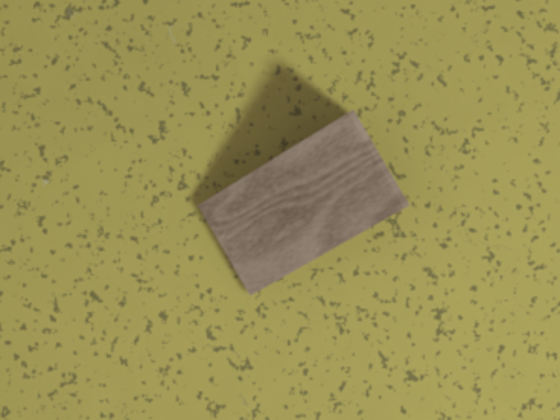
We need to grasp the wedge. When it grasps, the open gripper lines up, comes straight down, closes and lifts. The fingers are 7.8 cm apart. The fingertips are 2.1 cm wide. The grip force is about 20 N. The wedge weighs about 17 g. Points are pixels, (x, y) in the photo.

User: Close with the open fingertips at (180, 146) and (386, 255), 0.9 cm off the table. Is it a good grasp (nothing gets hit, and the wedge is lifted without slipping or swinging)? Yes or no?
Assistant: No
